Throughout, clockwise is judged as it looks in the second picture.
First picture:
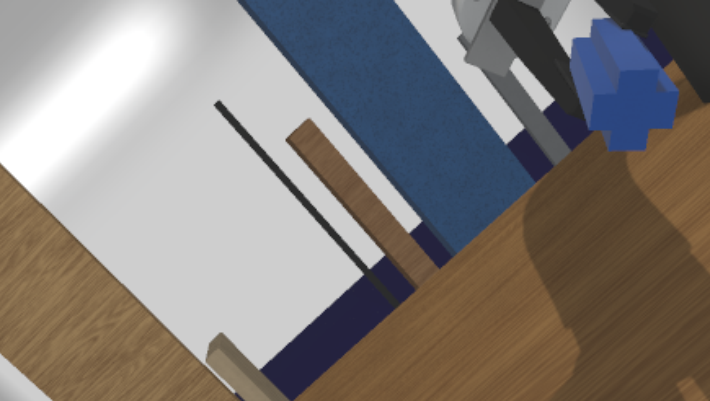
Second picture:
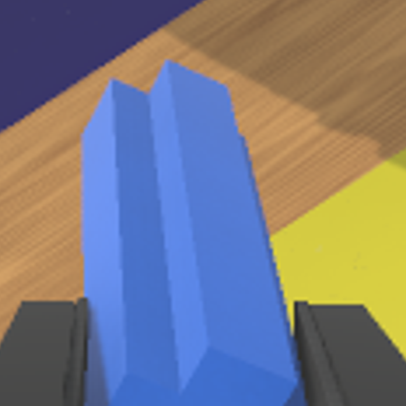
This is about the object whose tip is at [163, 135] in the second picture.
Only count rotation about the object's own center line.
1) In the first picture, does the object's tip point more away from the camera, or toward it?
Toward
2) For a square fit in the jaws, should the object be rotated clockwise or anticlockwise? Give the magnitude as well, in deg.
Anticlockwise, 25 degrees
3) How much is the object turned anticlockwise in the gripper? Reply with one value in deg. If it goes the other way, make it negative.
-25
